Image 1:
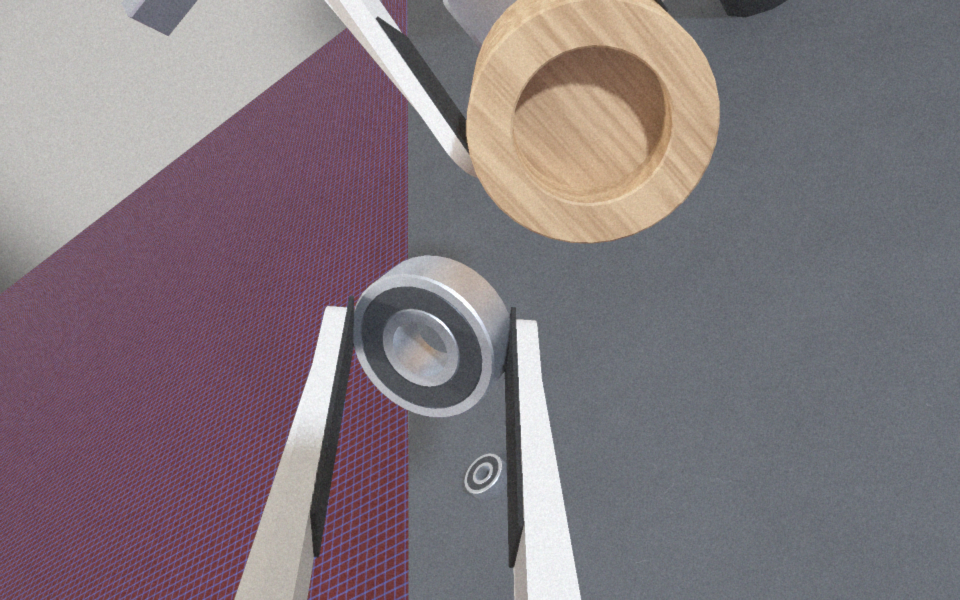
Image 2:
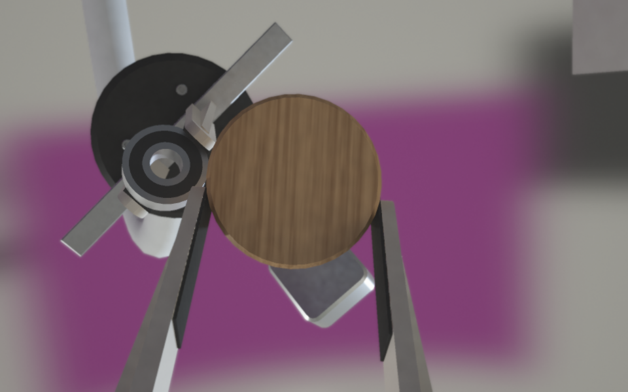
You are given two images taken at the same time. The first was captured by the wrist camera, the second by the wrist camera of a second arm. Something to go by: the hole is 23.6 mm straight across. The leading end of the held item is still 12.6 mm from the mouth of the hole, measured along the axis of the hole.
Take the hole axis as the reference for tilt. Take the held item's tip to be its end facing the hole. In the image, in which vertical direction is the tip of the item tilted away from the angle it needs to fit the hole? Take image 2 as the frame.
Up
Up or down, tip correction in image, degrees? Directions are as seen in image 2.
Down 15°
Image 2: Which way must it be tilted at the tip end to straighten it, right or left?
left
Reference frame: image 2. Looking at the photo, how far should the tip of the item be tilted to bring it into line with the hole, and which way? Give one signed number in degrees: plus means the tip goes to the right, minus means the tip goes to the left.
-15°
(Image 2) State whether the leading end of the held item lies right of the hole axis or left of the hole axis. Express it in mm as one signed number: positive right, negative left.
-34.1
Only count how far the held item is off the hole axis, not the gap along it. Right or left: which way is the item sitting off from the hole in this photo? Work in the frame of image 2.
left
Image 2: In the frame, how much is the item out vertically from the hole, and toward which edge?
6.2 mm, toward the top edge
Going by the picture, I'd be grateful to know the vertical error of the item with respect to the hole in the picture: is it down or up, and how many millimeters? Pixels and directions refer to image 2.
Up, 6.2 mm
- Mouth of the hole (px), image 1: (592, 129)
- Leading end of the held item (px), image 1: (442, 327)
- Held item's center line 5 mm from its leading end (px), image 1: (427, 341)
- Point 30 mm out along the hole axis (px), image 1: (614, 202)
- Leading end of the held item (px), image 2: (166, 163)
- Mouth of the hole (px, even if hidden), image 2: (292, 185)
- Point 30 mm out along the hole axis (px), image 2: (289, 188)
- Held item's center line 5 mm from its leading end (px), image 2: (165, 169)
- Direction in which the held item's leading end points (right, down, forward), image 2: [0.32, -0.28, -0.91]
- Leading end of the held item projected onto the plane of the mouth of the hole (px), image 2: (156, 160)
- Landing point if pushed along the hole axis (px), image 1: (448, 289)
